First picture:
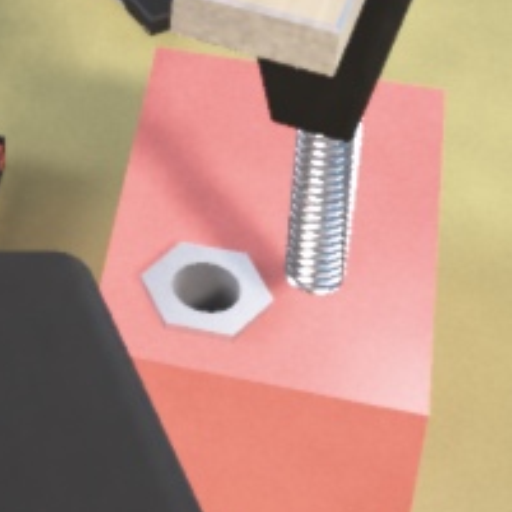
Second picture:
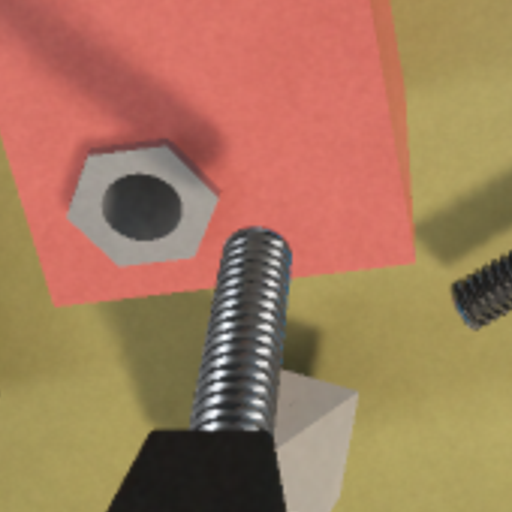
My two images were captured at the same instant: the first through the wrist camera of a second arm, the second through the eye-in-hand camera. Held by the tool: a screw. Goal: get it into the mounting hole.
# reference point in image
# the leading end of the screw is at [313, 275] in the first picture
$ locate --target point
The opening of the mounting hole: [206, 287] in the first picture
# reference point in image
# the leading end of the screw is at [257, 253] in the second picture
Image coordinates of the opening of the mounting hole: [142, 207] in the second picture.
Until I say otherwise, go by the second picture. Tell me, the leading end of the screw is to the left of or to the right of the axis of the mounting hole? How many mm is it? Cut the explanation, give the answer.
13.7 mm right

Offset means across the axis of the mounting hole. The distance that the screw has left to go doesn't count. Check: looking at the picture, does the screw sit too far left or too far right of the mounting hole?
Too far right

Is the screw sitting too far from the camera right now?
No

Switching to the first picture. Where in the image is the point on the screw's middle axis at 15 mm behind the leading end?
[322, 193]

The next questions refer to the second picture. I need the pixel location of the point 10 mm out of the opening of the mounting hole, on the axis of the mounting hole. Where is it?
[126, 266]

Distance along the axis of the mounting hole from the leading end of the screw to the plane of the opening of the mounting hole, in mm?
8.1 mm

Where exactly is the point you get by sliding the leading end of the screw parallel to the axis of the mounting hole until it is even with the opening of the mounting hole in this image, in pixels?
[262, 206]

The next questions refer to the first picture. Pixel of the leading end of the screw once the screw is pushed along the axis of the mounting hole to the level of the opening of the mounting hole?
[308, 316]

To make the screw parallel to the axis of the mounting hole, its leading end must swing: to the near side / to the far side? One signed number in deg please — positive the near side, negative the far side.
0
